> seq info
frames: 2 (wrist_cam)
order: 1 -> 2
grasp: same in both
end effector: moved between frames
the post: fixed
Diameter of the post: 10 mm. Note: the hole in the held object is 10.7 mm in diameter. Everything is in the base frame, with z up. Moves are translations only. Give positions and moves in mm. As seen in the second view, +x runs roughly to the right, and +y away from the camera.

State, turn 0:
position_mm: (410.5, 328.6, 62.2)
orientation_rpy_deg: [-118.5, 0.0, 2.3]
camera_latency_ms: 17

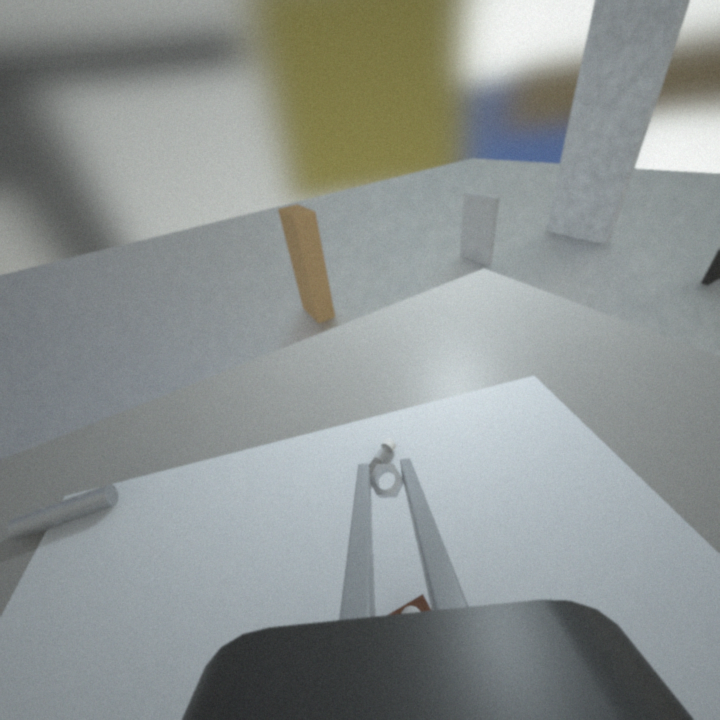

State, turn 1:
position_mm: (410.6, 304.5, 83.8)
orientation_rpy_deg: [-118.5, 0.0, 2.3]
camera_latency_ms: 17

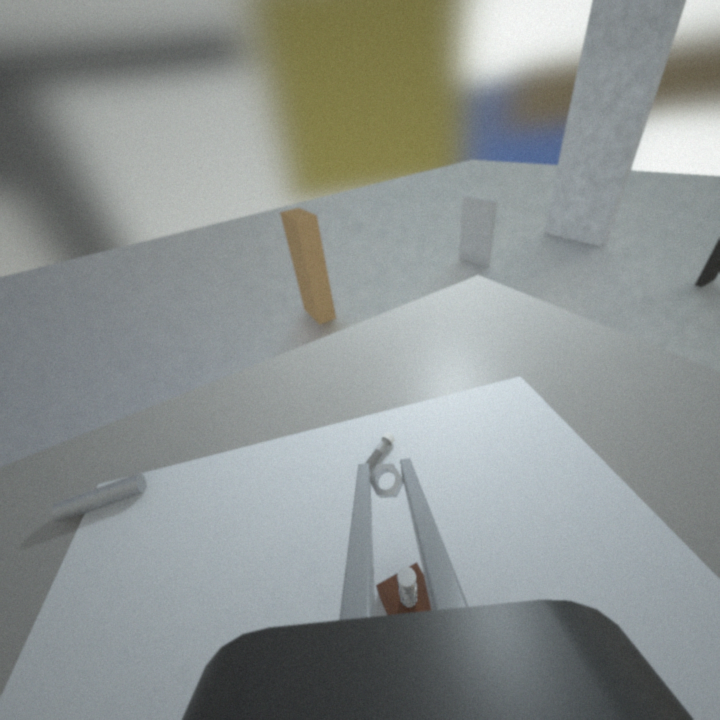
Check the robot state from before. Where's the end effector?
(410.6, 304.5, 83.8)
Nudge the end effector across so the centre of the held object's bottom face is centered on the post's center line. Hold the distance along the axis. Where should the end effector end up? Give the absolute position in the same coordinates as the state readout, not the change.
(415.3, 269.4, 83.8)
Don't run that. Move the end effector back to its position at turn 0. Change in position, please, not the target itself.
(-0.1, 24.1, -21.6)
